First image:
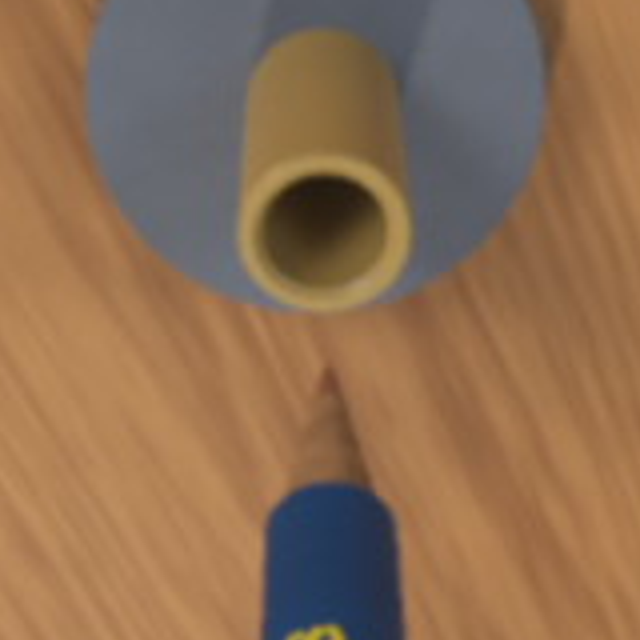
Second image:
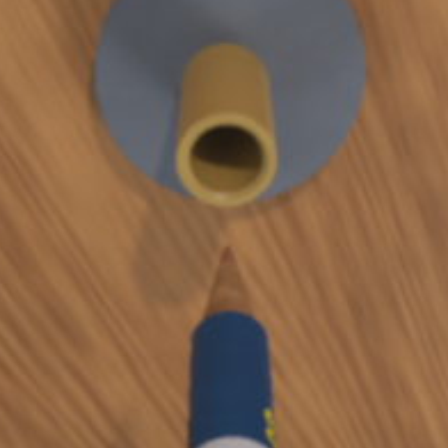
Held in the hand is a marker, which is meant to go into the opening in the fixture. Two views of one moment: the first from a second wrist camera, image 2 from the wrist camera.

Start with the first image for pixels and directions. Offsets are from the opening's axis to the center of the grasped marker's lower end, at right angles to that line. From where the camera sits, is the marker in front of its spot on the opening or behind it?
in front
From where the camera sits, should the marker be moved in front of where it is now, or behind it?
behind
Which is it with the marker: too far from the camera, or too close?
Too close to the camera, 1 mm.
